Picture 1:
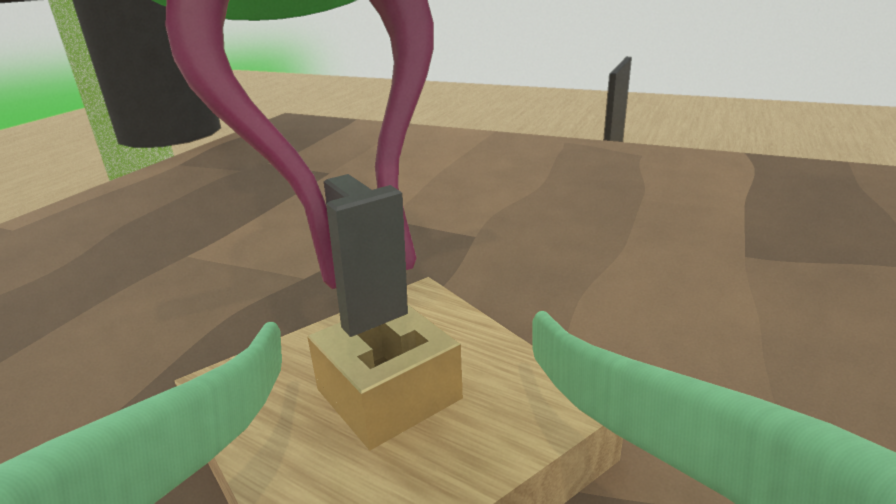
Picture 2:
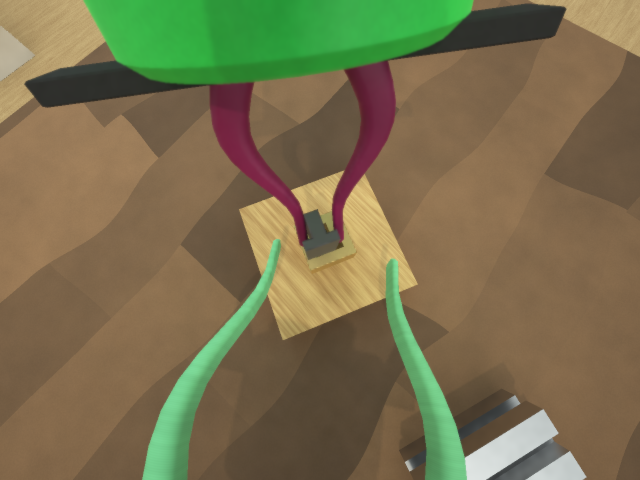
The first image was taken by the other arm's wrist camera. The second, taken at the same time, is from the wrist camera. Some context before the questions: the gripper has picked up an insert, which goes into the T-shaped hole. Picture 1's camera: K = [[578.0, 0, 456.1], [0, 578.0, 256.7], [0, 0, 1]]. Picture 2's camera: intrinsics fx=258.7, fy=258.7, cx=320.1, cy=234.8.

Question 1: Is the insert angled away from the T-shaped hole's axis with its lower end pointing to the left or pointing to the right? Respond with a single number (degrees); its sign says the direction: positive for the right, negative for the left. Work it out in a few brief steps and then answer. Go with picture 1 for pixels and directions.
Lower end at (364, 311)
30 mm back along its center line: (352, 187)
If it were straight, that would be at (347, 185)
The difference has a component of 5.0 px to the right
At about 5.13 px/mm, that's 5.0 / 5.13 = 1.0 mm
Its upper end leans asin(1.0 / 30) = 2° that way, so its lower end points to the left
Final answer: -2
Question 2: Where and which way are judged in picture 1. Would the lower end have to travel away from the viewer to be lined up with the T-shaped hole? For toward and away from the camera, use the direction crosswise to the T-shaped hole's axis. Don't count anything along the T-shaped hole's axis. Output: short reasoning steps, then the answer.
Picture 1: lower end at (364, 311), T-shaped hole at (382, 338)
Picture 2: lower end at (316, 241), T-shaped hole at (324, 238)
Let g be the gap along the axis, d the offset away from picture 1's camera, and s the offset to the right in picture 1
s ≈ -3.3 mm
In picture 1 it looks 6.5 mm out along the axis: 0.81 g + 0.58 d + 0.01 s = 6.5
In picture 2 it looks -1.6 mm out along the axis: 0.23 g + 0.97 d - 0.09 s = -1.6
Solving: g = 11.4 mm, d = -4.7 mm
Final answer: yes
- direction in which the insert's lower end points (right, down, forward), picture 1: [0.00, 0.86, 0.51]
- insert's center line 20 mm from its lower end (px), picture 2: (316, 233)
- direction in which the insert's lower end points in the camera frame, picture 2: [-0.01, 0.20, 0.98]
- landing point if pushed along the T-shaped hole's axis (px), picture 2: (317, 246)
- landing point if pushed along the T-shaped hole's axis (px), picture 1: (369, 353)
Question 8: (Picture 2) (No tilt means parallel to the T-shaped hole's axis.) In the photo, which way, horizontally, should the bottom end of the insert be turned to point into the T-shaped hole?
Right
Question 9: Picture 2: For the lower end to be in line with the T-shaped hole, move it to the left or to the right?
right
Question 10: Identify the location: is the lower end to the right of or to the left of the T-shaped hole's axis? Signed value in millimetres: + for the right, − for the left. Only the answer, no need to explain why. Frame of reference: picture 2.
-3.7
